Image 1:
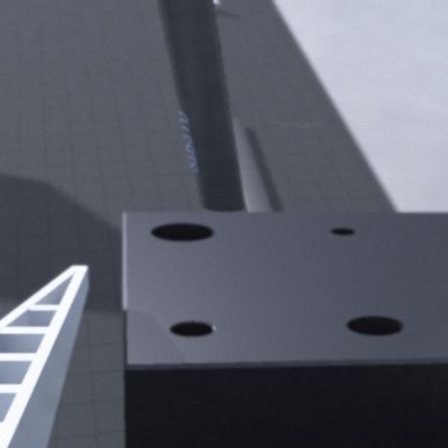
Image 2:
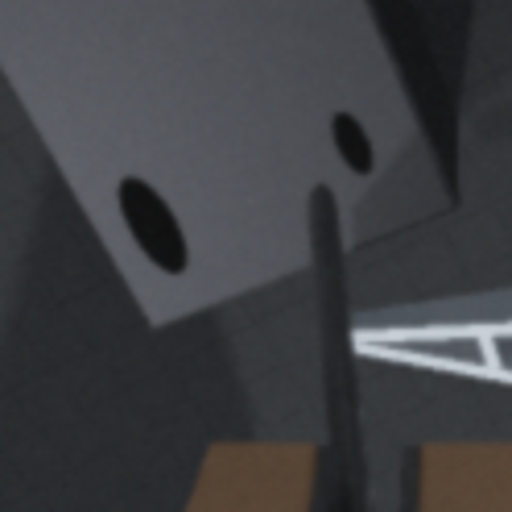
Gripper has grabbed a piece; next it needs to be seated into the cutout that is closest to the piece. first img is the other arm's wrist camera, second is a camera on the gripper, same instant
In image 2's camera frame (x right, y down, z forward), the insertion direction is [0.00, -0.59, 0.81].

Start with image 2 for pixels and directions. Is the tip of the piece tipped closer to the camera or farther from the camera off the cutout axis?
closer

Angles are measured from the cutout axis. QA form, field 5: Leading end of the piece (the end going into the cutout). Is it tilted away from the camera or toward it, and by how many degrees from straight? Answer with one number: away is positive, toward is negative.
-10°

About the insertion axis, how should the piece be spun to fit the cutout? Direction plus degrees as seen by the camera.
CCW 22°

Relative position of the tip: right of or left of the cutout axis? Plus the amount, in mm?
2.2 mm left

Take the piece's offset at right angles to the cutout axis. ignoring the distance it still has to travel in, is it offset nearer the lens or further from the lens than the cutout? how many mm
nearer the lens, 2.7 mm

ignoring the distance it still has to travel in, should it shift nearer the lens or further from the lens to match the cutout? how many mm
further from the lens, 2.7 mm
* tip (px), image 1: [222, 206]
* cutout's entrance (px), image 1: [192, 328]
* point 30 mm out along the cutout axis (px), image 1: [202, 218]
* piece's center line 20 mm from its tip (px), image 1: [205, 113]
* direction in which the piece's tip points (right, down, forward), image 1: [0.17, 0.66, 0.73]
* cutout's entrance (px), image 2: [352, 143]
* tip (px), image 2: [322, 214]
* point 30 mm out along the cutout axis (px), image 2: [338, 231]
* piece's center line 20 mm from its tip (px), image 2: [334, 320]
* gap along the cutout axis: 32.6 mm
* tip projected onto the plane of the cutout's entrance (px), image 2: [340, 120]
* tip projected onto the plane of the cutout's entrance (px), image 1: [208, 327]

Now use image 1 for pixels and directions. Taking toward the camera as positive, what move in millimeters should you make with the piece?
0.8 mm

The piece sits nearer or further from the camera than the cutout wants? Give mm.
Further, 0.8 mm.

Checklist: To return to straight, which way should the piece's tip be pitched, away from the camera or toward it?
The tip should be pitched 4° toward the camera.

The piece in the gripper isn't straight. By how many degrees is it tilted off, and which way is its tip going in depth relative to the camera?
4°, tip away from the camera
